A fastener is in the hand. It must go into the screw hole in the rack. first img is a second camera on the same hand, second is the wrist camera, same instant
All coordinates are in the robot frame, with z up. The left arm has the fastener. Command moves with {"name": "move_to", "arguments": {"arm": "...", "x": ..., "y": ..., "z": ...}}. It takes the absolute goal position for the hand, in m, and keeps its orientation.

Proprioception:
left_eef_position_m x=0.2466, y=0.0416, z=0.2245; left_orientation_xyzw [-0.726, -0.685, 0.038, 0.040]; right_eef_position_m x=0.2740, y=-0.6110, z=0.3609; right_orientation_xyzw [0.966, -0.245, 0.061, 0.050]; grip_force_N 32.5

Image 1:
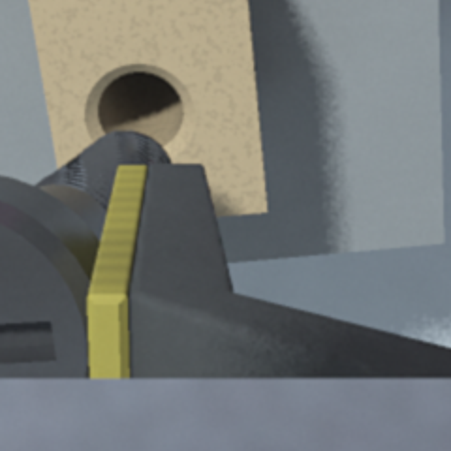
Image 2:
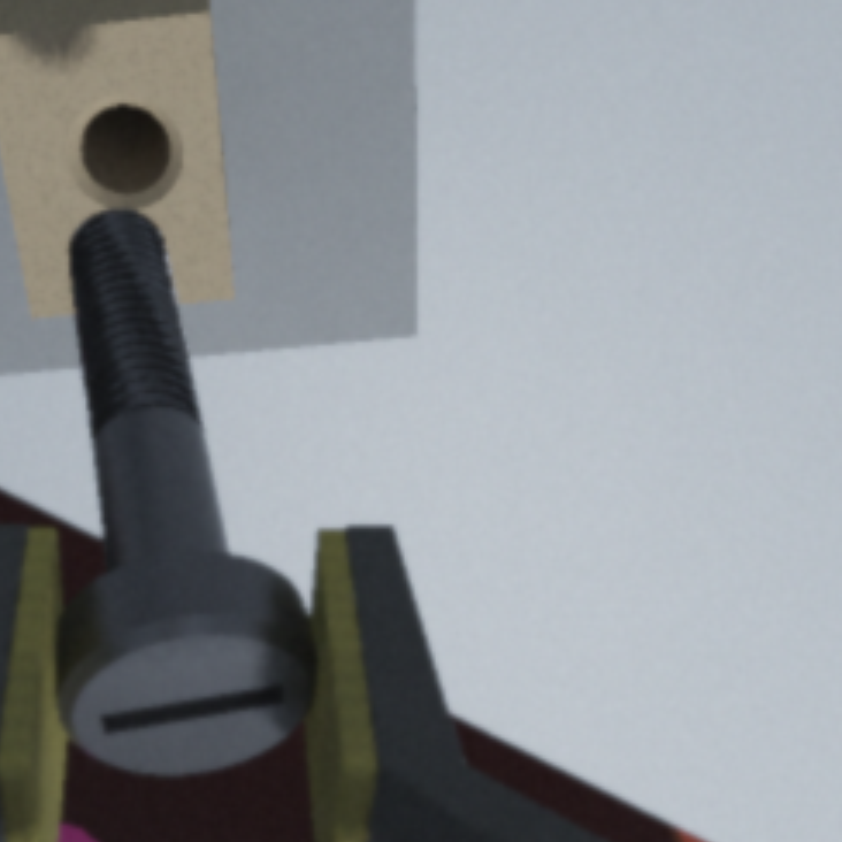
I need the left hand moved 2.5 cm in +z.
{"name": "move_to", "arguments": {"arm": "left", "x": 0.2466, "y": 0.0416, "z": 0.2495}}
